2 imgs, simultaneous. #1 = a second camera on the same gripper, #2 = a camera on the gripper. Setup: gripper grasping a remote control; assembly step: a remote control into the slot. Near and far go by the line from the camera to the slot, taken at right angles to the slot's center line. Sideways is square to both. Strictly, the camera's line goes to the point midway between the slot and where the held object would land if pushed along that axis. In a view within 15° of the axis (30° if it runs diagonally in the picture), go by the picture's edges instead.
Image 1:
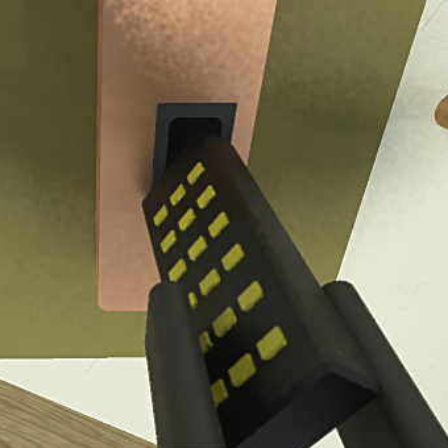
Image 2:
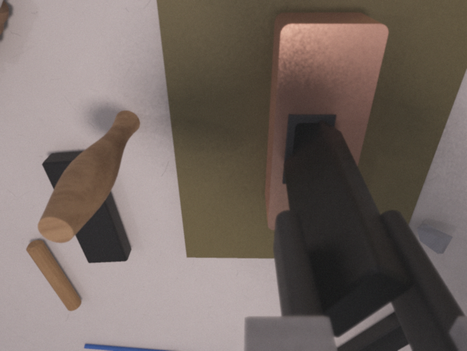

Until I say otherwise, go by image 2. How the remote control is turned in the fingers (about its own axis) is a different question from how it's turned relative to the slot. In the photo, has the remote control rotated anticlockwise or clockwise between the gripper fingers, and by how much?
It has rotated 32.0° clockwise between the fingers.

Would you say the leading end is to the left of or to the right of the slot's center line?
Right

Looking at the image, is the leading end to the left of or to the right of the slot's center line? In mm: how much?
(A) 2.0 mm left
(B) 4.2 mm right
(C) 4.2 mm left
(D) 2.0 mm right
D

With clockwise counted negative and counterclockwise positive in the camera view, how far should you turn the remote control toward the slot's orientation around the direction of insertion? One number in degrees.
+32.0°

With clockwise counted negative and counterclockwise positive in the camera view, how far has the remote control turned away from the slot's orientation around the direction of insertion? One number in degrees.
-32.0°

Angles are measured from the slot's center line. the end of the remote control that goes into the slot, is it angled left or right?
right

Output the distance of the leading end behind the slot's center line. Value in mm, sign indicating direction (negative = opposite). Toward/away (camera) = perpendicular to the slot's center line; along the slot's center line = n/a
-1.7

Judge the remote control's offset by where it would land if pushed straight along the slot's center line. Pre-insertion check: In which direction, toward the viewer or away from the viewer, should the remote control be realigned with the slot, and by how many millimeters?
Away from the viewer, 1.7 mm
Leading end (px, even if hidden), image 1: [186, 175]
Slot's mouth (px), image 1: [190, 167]
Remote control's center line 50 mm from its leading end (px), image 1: [231, 285]
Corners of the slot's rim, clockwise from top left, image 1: [169, 117], [223, 116], [209, 212], [161, 213]
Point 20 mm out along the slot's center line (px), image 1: [204, 203]
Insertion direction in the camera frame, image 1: [-0.01, -0.55, 0.83]
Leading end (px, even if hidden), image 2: [311, 149]
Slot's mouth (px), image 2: [307, 152]
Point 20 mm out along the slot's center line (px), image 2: [315, 175]
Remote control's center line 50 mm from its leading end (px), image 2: [330, 216]
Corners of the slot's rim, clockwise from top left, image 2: [295, 122], [328, 122], [318, 179], [289, 178]
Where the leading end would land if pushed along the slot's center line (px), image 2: [311, 148]
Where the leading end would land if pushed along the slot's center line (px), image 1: [185, 174]

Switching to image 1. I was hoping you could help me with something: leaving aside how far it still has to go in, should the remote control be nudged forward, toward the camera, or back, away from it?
forward

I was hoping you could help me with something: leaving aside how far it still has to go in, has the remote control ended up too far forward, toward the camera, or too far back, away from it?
back
